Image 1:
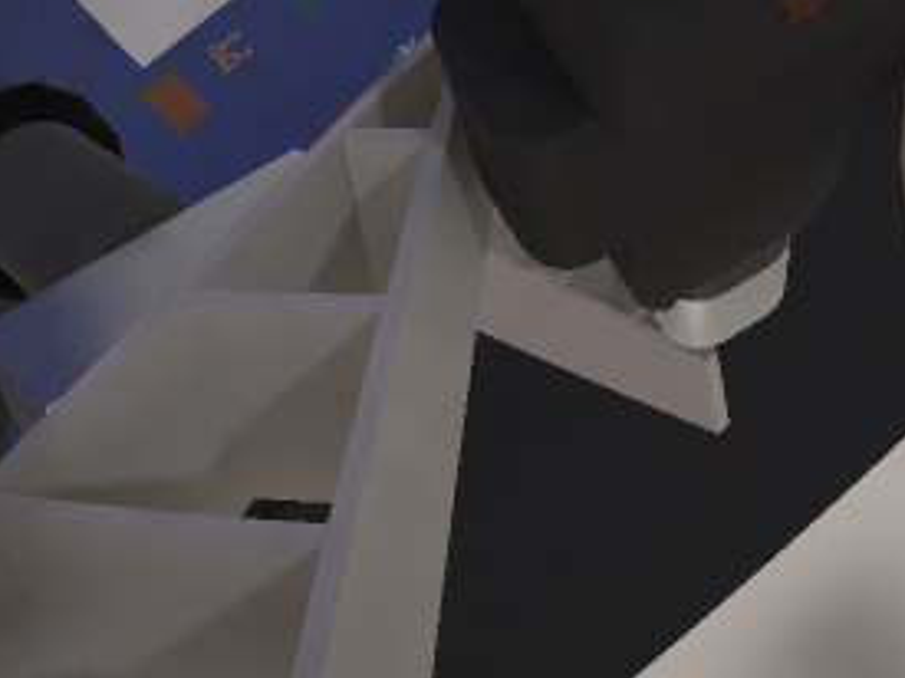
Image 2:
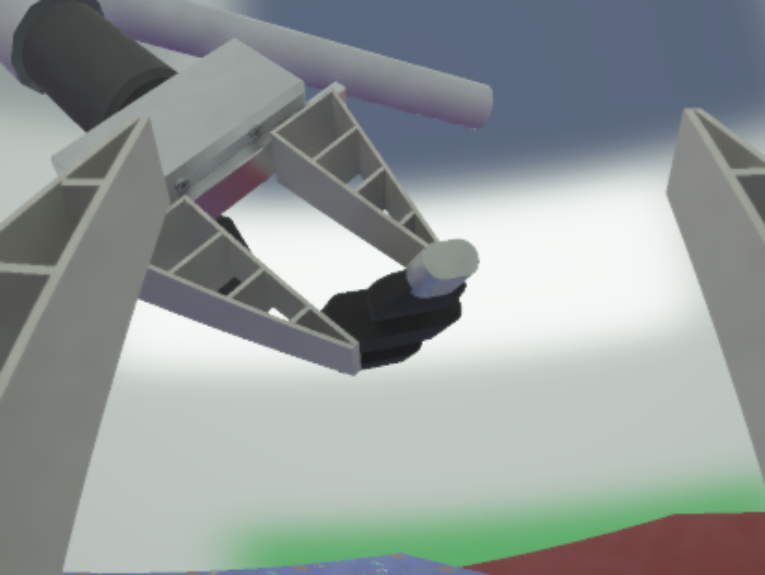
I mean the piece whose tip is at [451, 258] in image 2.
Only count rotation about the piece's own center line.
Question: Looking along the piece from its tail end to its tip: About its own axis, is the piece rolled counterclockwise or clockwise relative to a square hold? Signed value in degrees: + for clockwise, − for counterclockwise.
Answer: -31.9

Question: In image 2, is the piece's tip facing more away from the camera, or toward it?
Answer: Toward

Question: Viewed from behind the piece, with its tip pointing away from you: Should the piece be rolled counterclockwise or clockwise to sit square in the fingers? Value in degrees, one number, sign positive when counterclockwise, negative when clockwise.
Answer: -31.9
